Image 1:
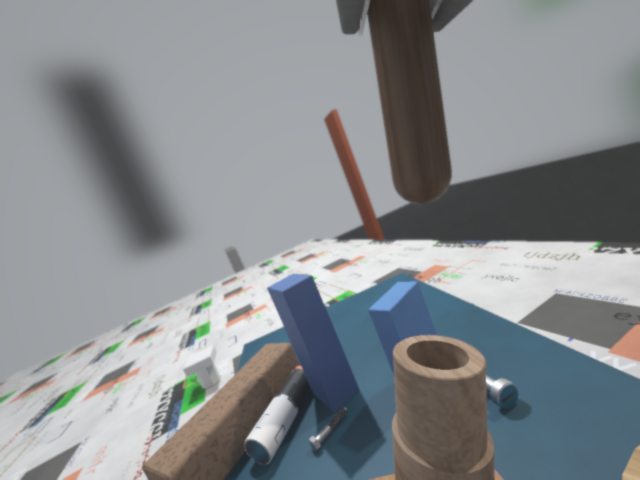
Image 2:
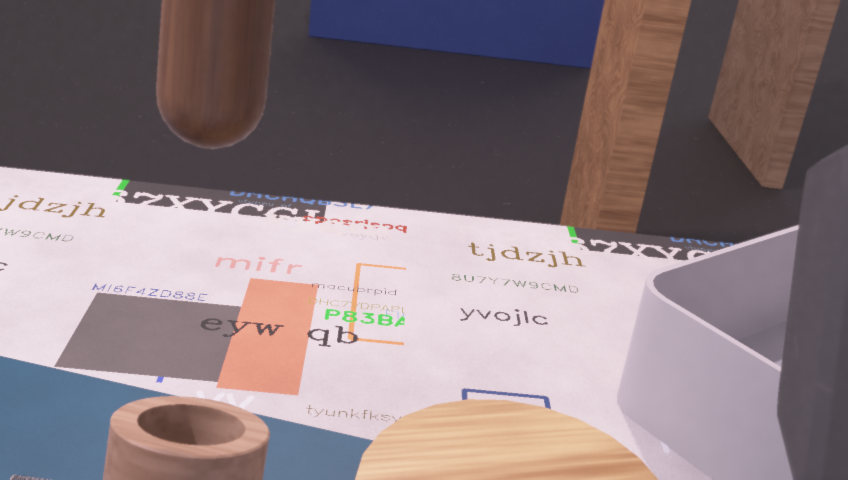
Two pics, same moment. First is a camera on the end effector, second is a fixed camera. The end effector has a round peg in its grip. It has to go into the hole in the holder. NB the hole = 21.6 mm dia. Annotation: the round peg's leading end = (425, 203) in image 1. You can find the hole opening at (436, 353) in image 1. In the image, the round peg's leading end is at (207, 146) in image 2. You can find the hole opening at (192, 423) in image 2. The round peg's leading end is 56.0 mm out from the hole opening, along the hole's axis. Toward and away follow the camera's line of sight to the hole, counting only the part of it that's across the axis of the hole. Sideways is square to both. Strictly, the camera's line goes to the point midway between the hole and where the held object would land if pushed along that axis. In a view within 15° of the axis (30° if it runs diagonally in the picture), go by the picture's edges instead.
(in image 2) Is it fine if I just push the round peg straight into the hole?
No. Tilt the round peg's tail end 3 degrees right and 4 degrees to the far side, pivoting on its tip. Shift the round peg 4.6 mm right and 2.4 mm to the near side. Then push it straight in.
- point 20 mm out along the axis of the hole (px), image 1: (434, 301)
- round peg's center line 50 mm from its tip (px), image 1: (405, 63)
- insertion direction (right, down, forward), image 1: [0.08, 0.99, 0.10]
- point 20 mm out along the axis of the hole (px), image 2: (205, 329)
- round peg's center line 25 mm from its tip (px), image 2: (217, 16)
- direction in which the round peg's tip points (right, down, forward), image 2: [-0.13, 0.96, 0.25]
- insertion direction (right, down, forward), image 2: [-0.17, 0.97, 0.16]
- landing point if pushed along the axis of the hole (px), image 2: (169, 417)
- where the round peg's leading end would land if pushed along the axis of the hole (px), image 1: (430, 347)

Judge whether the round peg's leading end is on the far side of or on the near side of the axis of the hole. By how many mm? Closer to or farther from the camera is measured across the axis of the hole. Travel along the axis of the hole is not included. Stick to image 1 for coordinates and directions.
far side, 4.8 mm
